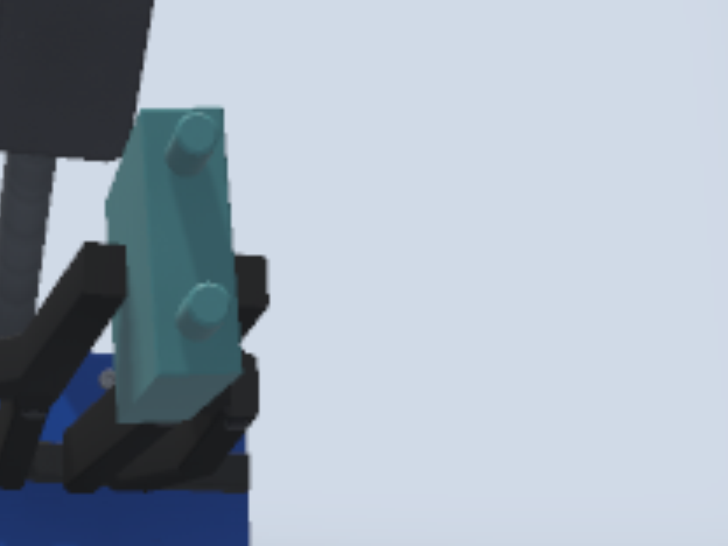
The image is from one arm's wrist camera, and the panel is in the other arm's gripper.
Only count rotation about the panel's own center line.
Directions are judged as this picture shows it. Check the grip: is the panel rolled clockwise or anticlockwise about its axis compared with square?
Anticlockwise

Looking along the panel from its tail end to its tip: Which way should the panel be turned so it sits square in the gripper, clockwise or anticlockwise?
Anticlockwise
